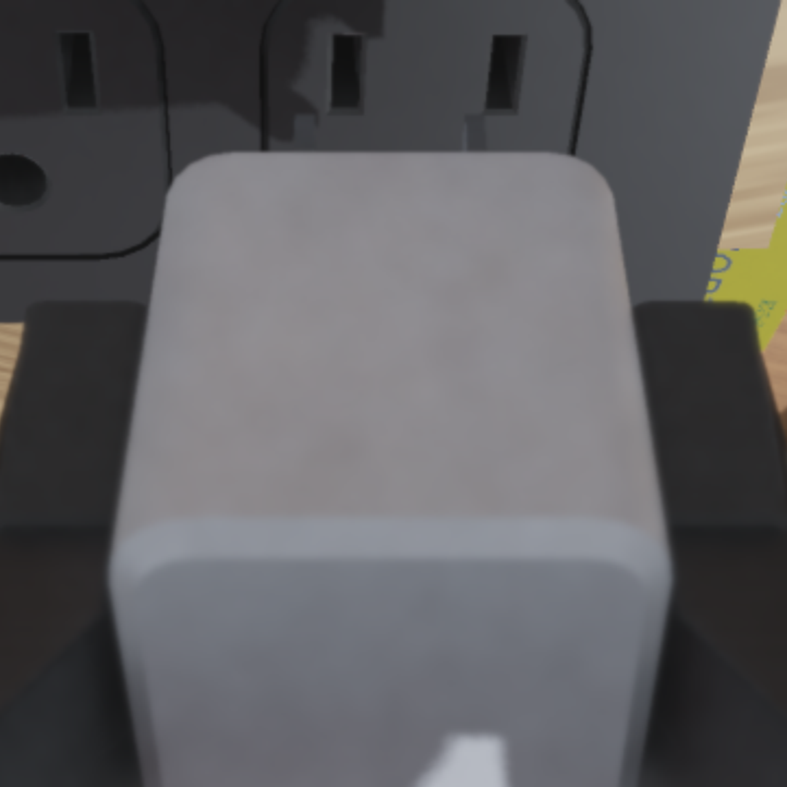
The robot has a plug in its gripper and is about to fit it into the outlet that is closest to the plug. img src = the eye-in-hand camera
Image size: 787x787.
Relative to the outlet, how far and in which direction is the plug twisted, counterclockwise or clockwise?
It's twisted 3° counterclockwise.

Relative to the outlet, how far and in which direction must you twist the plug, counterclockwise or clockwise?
Twist it 3° clockwise.

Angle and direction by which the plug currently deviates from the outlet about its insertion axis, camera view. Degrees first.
3° counterclockwise

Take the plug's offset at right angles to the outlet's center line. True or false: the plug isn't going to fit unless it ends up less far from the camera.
False

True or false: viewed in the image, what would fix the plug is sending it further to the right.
True

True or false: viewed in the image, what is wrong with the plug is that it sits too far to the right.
False

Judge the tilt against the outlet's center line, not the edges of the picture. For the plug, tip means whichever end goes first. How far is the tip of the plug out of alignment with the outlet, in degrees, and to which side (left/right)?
3 degrees, right

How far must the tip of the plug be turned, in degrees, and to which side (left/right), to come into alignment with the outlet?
3 degrees, left

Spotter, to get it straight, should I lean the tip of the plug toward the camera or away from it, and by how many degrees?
Toward the camera, 6°
